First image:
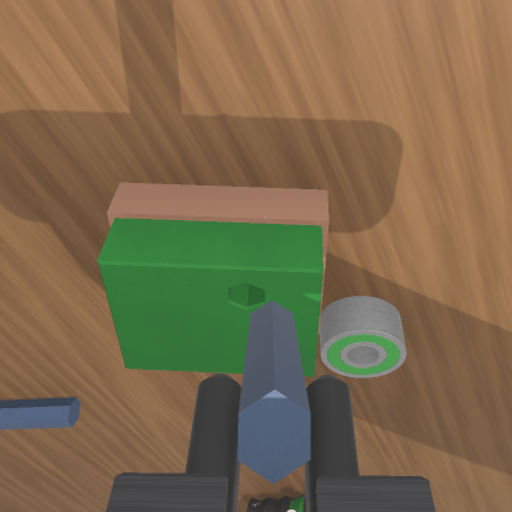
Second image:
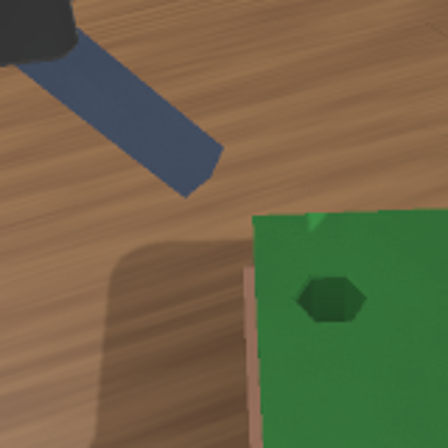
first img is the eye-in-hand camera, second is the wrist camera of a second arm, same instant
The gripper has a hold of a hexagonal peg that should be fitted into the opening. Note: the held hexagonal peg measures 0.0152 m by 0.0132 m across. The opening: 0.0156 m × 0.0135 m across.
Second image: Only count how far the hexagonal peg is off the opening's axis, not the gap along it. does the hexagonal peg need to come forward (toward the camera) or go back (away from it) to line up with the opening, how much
forward, 11 mm
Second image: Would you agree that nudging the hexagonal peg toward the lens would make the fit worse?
No
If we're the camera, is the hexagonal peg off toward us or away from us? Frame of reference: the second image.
away from us
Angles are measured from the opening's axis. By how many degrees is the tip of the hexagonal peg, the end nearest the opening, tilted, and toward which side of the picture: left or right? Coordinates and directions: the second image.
43° to the right
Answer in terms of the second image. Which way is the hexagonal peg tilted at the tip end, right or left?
Right
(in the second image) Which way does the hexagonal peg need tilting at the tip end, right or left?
Left
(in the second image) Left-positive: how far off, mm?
28 mm
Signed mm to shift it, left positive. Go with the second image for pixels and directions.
-28 mm
